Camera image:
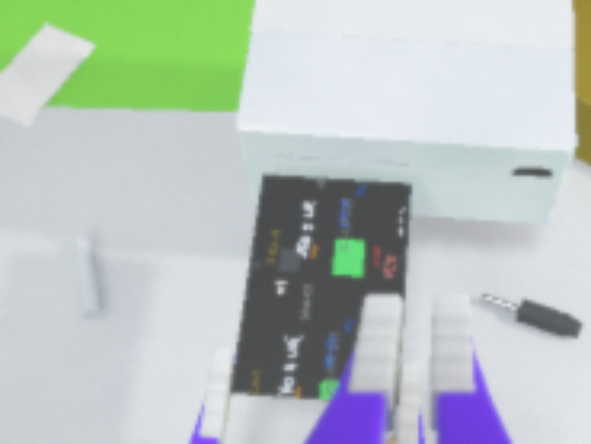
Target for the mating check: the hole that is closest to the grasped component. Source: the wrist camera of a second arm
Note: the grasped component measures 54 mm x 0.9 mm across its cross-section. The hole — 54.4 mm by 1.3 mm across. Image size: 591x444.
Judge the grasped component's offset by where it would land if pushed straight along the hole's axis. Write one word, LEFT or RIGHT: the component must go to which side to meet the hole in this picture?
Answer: LEFT

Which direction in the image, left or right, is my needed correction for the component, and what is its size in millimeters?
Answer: Left, 1.8 mm
